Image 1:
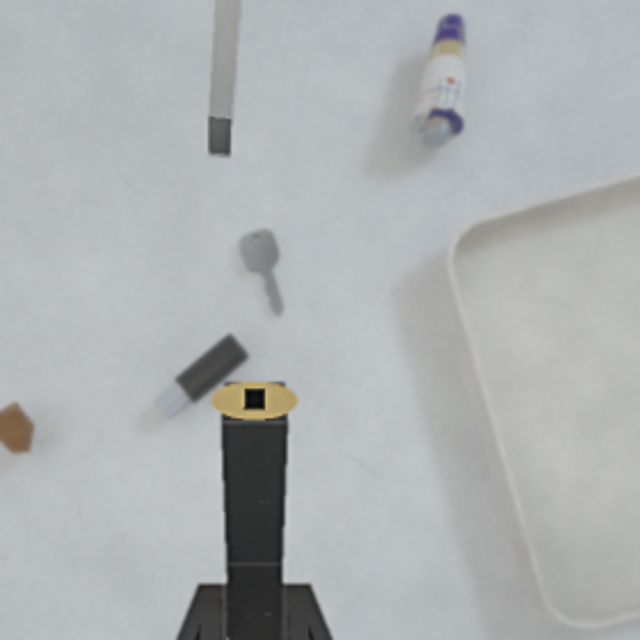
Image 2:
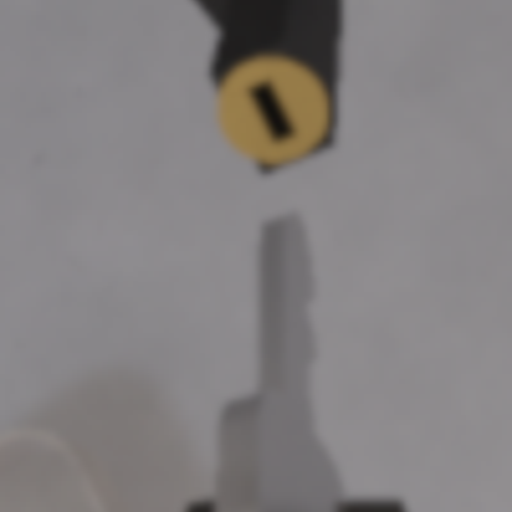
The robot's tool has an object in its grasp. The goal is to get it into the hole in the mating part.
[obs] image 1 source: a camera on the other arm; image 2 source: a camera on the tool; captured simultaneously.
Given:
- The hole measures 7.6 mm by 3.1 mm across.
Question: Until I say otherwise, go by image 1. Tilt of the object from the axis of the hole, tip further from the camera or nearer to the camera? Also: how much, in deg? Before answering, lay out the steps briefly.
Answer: If it were straight, the object would be seen about 83° from end-on
It's seen about 101° from end-on
Its tail end leans 101 - 83 = 18° further from the camera, so its tip points nearer to the camera
Answer: Nearer, 18 deg

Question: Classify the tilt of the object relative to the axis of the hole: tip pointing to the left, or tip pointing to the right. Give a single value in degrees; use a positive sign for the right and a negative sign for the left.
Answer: -6

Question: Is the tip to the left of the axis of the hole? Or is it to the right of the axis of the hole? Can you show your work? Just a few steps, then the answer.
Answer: Tip at [219, 155], hole at [254, 399]
Gap along the axis ≈ 31.7 mm
Pushed straight in, it lands at [226, 401]
Its miss has a component of 27.6 px to the left
Scale that way ≈ 6.66 px/mm
Offset = 27.6 / 6.66 = 4.1 mm
Answer: Left
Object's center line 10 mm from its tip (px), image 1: [226, 54]
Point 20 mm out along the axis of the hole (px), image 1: [254, 258]
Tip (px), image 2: [288, 221]
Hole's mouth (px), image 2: [272, 111]
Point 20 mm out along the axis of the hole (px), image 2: [260, 187]
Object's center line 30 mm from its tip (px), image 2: [288, 477]
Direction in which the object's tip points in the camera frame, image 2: [-0.01, -0.79, 0.61]
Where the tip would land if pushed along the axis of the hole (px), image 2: [302, 94]

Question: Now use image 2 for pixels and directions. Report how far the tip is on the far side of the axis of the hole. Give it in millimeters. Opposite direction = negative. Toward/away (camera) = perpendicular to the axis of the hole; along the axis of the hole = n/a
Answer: -2.6

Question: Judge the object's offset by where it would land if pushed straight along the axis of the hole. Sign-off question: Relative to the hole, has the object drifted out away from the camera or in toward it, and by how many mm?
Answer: In toward the camera, 2.6 mm
